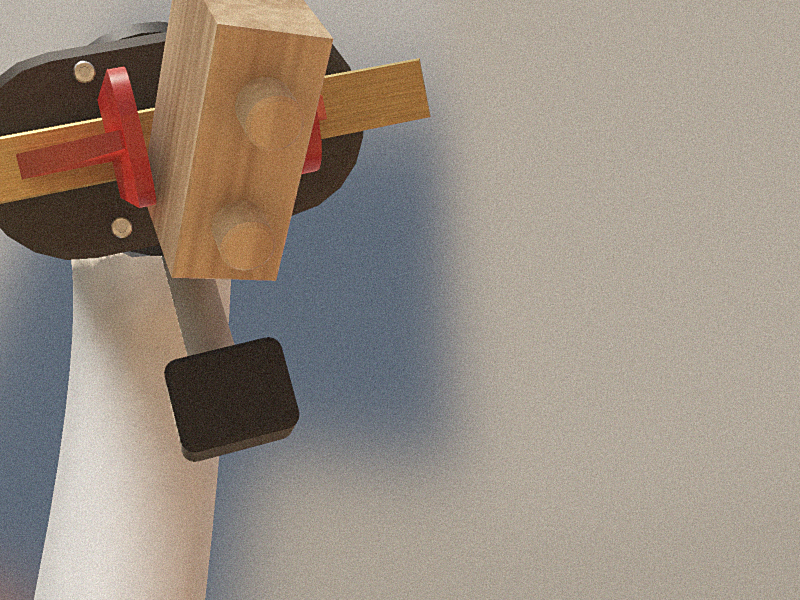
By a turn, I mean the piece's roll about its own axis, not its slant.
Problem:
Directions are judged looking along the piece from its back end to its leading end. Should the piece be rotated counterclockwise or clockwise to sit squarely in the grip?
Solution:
clockwise
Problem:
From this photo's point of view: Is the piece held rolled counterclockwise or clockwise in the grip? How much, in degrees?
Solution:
18° clockwise
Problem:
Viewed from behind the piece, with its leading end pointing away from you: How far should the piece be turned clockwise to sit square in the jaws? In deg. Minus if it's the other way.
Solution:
18
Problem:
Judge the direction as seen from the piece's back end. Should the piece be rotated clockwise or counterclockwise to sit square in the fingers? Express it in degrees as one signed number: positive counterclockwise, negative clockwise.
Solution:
-18
